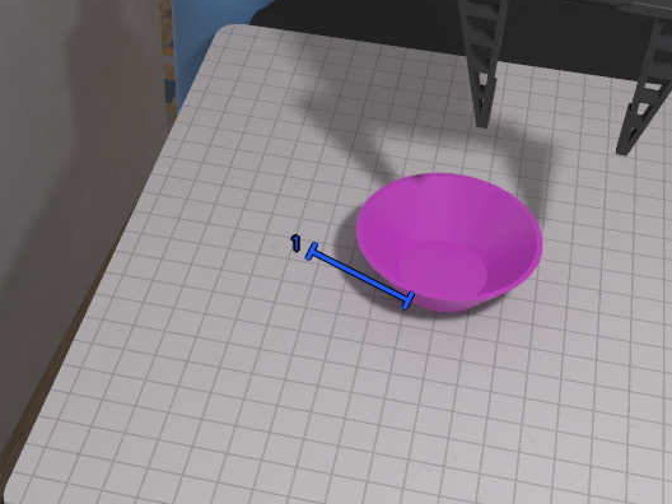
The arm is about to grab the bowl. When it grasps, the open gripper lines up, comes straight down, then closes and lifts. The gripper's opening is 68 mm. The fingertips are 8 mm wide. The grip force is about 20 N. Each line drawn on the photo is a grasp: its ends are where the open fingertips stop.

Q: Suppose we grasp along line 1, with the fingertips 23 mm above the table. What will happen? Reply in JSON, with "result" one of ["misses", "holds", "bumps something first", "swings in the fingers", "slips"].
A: {"result": "bumps something first"}
